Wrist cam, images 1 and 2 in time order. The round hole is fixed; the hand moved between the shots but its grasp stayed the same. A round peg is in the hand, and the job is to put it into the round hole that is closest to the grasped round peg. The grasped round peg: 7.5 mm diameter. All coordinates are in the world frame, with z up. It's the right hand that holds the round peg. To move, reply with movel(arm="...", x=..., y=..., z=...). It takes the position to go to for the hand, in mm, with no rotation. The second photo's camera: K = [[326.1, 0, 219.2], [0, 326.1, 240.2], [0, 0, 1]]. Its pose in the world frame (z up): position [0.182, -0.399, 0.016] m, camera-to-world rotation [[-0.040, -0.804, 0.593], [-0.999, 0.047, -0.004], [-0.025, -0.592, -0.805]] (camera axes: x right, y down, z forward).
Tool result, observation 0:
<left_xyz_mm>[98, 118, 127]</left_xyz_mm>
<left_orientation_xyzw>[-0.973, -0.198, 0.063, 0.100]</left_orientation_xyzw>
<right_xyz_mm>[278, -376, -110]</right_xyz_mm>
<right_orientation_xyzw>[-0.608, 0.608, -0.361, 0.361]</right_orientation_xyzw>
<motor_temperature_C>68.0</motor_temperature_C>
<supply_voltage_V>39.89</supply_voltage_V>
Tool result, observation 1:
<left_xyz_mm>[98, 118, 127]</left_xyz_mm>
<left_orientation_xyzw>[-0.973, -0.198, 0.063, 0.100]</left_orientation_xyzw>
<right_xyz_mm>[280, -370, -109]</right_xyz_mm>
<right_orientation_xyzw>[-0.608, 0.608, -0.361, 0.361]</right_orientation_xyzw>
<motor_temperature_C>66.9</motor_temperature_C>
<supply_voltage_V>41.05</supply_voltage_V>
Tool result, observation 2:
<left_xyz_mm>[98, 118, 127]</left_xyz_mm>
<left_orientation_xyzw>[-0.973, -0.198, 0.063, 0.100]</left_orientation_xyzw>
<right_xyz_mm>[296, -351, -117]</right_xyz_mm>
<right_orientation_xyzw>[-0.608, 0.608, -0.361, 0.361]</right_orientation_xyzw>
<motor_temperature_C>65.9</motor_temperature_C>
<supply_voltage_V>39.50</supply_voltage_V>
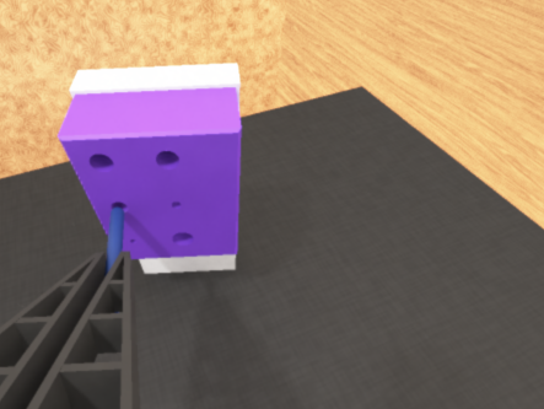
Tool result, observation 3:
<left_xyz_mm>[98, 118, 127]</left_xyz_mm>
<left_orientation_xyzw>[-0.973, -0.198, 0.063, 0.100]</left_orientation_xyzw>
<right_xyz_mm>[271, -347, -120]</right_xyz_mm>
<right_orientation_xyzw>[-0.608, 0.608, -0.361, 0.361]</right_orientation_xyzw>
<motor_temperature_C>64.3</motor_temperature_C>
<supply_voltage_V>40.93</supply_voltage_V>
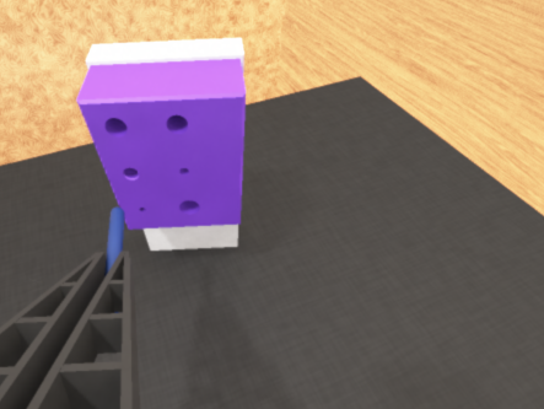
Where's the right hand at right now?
[271, -347, -120]

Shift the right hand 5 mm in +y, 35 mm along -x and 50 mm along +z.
movel(arm="right", x=236, y=-342, z=-70)

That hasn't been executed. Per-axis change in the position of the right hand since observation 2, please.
[-25, 4, -3]
